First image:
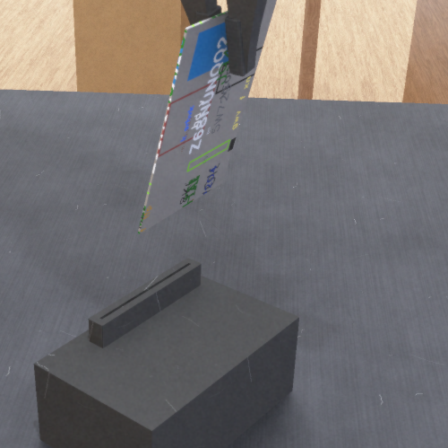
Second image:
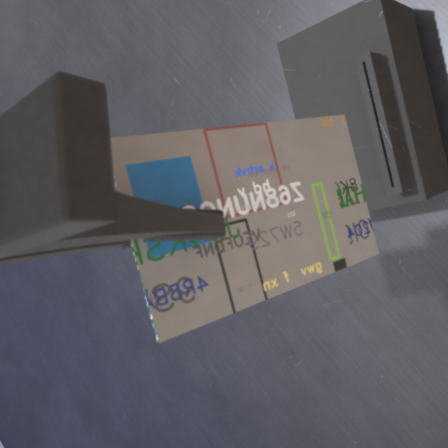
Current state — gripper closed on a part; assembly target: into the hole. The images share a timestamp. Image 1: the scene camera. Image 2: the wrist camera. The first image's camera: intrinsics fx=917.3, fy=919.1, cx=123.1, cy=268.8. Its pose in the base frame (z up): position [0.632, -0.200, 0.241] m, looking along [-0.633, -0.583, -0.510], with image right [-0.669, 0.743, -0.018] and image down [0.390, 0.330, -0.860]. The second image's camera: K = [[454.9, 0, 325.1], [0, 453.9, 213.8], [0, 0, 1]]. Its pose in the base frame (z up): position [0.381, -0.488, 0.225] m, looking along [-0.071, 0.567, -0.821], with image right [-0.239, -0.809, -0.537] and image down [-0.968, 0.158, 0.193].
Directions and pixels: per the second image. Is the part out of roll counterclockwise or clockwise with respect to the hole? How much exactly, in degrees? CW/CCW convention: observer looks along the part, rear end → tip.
Counterclockwise, 2°

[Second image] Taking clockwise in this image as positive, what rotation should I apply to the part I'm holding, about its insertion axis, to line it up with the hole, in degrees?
+2°

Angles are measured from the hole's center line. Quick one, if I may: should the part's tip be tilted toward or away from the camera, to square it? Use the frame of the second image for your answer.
Away

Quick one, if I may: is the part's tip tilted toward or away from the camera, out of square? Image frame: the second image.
Toward

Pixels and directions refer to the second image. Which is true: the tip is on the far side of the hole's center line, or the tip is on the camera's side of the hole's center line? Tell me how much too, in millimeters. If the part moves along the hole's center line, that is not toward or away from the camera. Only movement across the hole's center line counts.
Camera's side, 3 mm

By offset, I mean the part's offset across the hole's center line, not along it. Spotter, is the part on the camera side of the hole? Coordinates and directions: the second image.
Yes

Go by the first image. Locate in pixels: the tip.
(181, 207)

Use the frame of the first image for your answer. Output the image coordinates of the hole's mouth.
(147, 289)

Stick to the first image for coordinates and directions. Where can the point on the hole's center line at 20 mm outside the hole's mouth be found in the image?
(147, 245)

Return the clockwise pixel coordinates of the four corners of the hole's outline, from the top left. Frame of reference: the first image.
(101, 316), (187, 263), (189, 264), (103, 318)

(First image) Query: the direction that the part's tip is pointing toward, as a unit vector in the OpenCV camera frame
[-0.17, 0.74, 0.66]

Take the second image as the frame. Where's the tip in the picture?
(361, 184)

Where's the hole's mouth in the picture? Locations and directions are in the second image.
(378, 125)

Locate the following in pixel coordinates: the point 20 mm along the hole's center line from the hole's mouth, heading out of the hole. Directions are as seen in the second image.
(355, 126)

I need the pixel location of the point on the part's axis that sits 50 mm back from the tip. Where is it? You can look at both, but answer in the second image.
(249, 212)

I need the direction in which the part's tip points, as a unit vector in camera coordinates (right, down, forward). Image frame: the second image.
[0.74, -0.21, 0.64]

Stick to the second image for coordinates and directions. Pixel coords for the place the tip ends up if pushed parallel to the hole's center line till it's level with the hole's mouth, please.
(392, 175)

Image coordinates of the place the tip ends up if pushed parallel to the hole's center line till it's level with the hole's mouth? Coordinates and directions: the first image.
(181, 267)

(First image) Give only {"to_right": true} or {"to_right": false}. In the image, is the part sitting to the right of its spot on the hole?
{"to_right": true}

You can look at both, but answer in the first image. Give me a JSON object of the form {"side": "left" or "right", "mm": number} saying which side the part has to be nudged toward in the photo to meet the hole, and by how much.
{"side": "left", "mm": 14}
